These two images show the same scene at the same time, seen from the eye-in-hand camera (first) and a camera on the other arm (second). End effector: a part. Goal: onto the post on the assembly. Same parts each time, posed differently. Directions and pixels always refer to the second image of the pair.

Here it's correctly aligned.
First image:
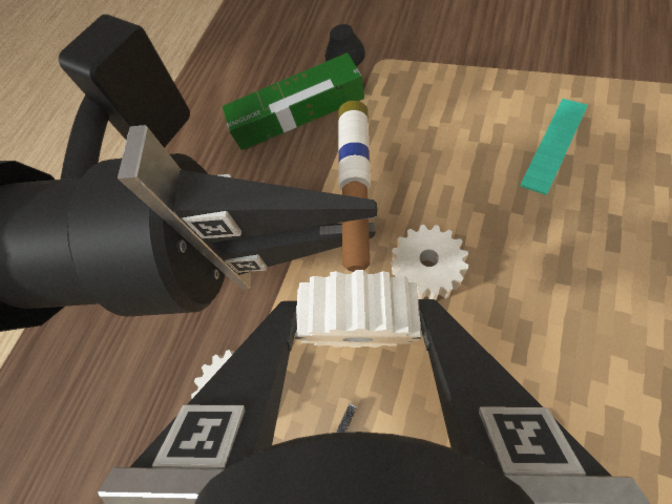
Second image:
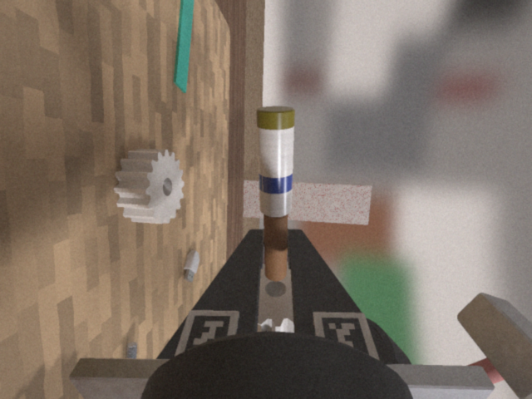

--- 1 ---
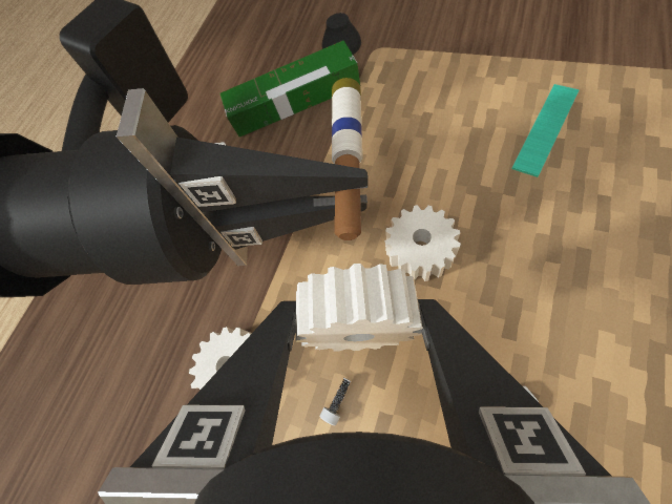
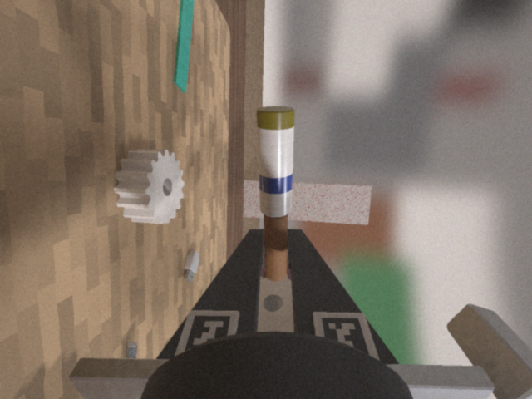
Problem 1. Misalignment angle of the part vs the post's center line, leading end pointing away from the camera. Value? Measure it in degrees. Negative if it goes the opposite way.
-3.6
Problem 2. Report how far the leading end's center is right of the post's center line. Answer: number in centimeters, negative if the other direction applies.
-0.16
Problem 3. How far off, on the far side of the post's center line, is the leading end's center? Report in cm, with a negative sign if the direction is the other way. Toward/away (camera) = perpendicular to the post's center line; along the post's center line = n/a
0.26
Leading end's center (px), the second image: [272, 302]
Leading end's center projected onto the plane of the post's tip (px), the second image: [272, 272]
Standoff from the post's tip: 2.34 cm

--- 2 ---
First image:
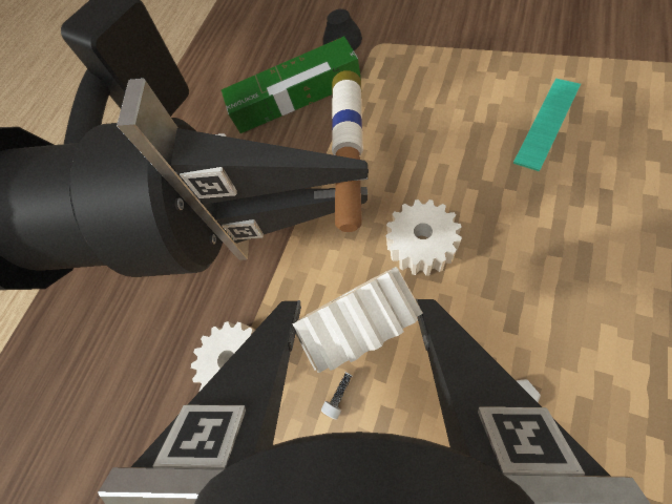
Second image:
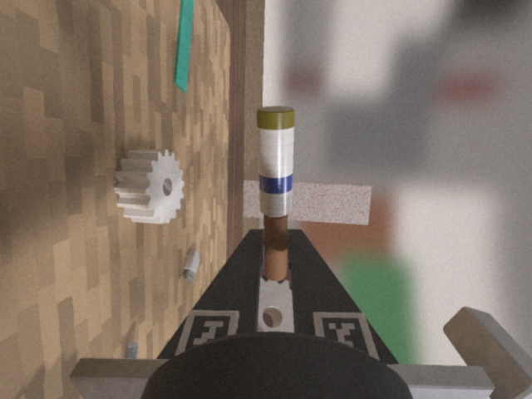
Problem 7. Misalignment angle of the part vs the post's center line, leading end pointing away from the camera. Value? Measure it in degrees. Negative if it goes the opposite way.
-28.9
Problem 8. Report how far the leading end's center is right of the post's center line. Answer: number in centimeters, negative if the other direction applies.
-0.19
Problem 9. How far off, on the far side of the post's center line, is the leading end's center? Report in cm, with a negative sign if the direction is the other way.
-0.21
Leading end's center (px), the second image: [272, 316]
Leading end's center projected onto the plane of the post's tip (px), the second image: [272, 278]
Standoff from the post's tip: 2.97 cm

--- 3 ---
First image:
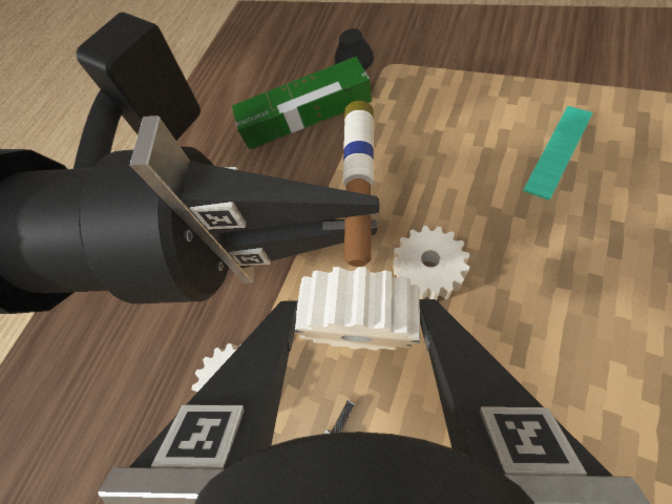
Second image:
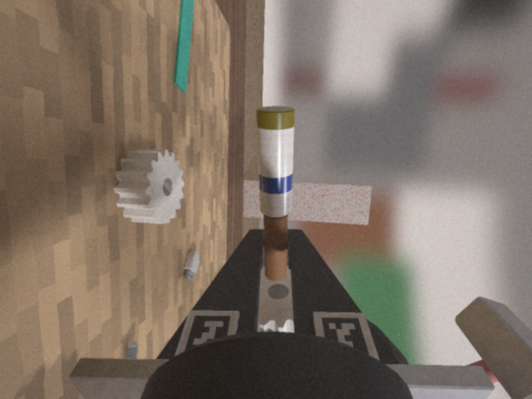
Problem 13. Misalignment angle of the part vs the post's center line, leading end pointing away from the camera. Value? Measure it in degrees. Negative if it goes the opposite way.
2.7
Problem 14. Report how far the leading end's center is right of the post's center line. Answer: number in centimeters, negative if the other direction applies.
0.14
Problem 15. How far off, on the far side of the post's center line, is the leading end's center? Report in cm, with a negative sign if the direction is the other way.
0.08
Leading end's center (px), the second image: [278, 291]
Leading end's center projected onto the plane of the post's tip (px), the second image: [278, 275]
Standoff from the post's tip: 1.23 cm

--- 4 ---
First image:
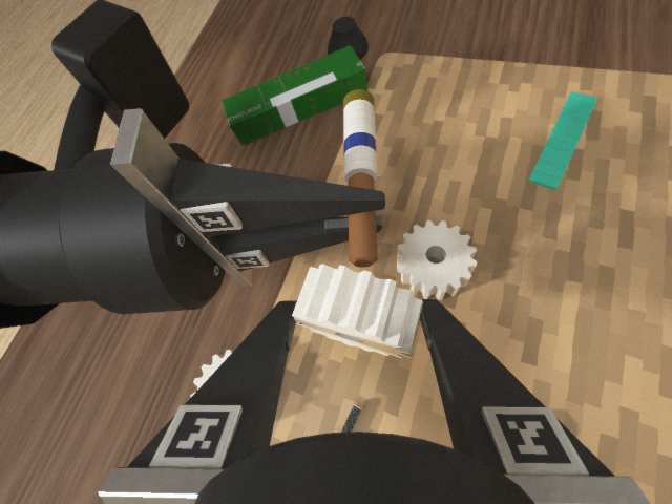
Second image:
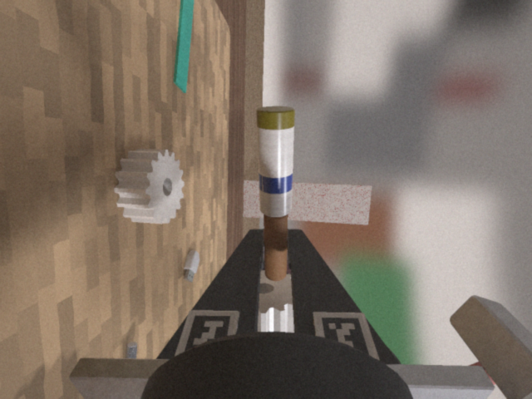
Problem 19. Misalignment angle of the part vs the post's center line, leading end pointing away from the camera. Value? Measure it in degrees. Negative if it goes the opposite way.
17.6
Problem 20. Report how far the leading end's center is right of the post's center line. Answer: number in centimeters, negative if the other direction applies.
-0.70
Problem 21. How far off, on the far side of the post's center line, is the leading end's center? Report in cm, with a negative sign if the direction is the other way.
0.02
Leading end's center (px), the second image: [263, 288]
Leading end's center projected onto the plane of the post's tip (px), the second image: [262, 276]
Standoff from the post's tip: 0.90 cm

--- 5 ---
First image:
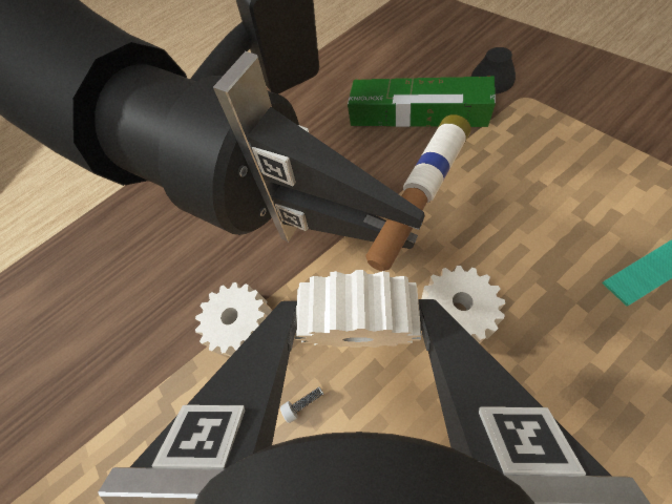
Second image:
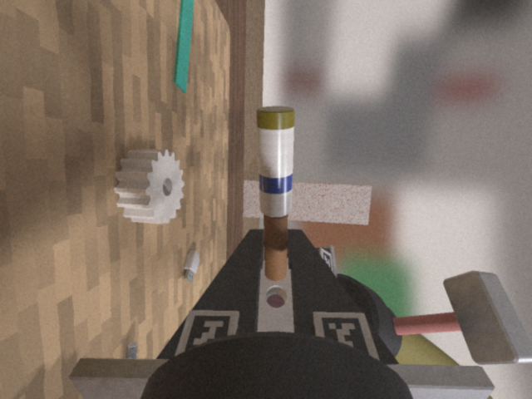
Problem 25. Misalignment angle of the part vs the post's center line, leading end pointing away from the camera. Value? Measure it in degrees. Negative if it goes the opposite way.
-30.2
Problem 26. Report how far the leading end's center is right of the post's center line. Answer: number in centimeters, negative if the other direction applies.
0.03
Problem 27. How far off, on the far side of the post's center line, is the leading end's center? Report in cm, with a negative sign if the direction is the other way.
-0.17
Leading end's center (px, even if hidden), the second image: [276, 296]
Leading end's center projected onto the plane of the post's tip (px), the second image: [276, 278]
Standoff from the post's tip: 1.36 cm
